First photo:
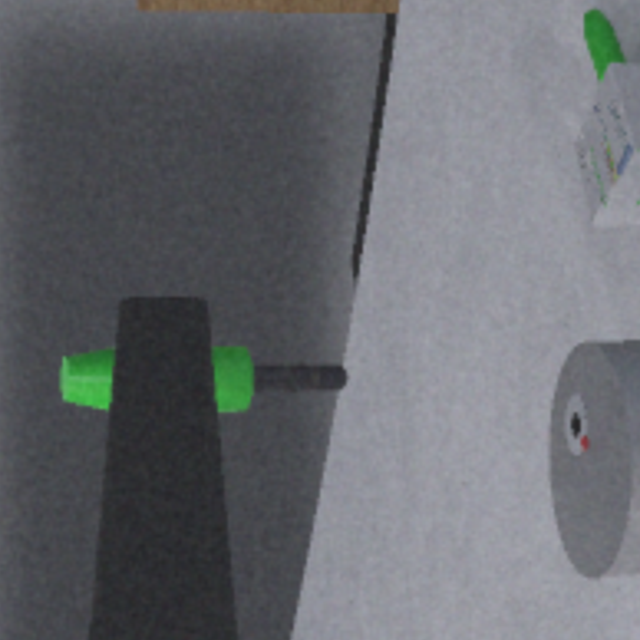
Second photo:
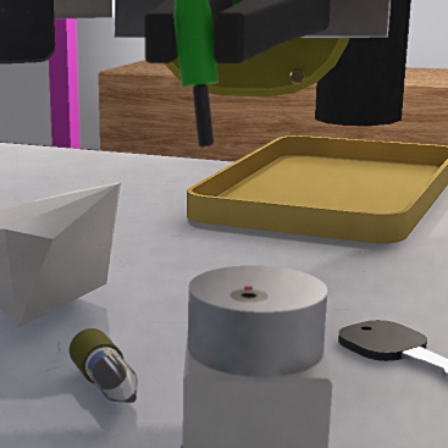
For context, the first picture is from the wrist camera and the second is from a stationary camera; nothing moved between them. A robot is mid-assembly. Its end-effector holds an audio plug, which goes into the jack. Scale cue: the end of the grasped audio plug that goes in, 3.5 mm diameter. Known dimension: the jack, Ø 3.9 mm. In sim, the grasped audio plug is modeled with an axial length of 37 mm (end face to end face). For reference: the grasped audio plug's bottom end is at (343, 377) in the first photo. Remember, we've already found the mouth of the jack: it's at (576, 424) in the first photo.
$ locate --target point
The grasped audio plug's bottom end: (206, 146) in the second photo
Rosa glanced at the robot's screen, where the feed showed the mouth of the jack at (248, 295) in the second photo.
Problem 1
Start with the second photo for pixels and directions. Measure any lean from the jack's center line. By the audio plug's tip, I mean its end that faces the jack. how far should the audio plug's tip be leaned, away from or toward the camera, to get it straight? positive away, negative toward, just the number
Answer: +12°
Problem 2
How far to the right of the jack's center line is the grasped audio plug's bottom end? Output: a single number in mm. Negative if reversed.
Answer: -11
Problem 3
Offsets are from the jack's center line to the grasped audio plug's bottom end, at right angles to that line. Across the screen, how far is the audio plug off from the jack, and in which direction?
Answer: 11 mm to the left
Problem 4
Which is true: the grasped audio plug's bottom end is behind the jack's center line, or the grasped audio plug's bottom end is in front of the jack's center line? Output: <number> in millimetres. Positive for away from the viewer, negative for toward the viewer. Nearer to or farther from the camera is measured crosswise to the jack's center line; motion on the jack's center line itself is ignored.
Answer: 3
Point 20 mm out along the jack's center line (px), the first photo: (442, 431)
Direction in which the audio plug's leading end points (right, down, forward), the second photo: [0.12, 0.99, 0.12]
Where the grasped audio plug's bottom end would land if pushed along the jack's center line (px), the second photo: (204, 290)
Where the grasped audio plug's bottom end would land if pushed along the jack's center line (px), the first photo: (593, 369)
